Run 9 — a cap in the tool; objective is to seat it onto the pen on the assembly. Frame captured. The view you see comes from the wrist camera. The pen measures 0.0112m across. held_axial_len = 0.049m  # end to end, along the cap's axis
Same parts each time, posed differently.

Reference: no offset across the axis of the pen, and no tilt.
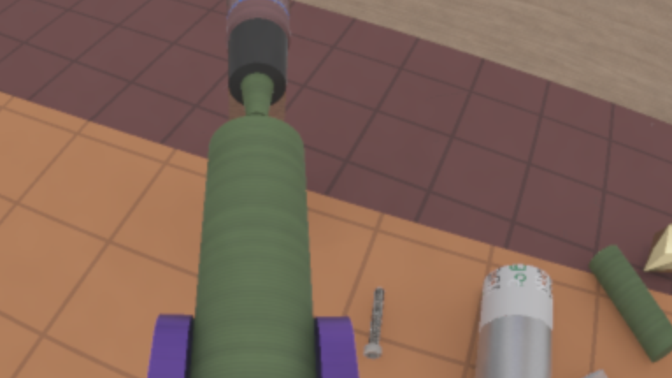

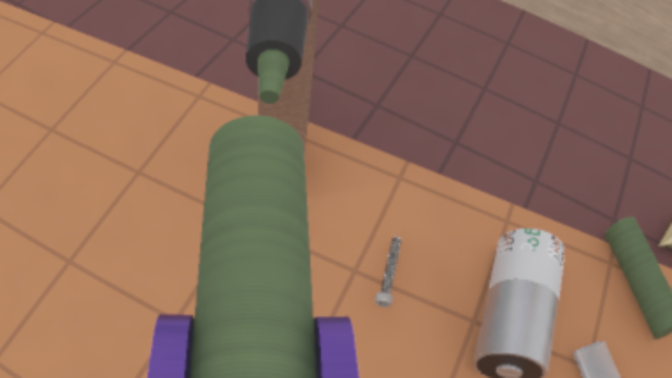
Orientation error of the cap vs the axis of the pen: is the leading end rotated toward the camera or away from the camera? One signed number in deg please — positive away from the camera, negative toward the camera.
8.0

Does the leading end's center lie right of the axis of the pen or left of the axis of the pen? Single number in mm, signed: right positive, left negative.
-1.0
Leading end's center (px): (256, 149)
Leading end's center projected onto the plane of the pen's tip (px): (264, 91)
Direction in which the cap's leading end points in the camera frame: [0.00, -0.67, 0.74]

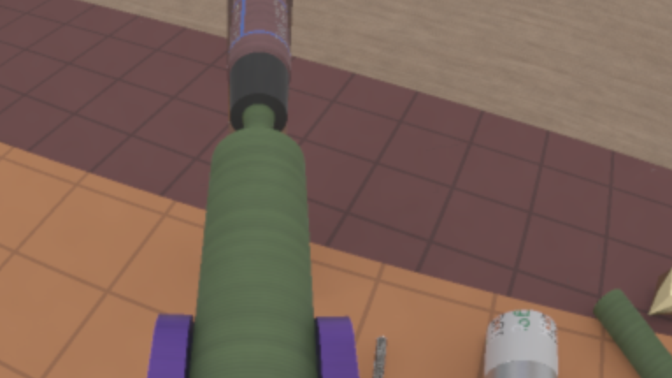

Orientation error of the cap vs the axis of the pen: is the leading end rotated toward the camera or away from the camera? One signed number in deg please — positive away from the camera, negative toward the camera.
-0.3

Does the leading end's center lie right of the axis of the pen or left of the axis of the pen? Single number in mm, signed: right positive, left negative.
0.0
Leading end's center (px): (258, 163)
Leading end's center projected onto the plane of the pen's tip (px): (258, 149)
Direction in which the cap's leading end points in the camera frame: [0.01, -0.59, 0.80]

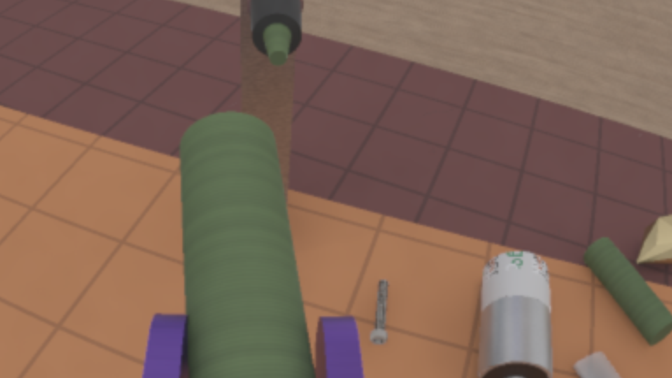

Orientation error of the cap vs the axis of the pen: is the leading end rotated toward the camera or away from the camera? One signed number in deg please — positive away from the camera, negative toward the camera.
-7.1

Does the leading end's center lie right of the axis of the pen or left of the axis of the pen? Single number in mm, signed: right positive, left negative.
-8.5
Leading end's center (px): (227, 146)
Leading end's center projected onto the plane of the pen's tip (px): (232, 55)
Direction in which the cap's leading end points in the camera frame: [-0.11, -0.69, 0.72]
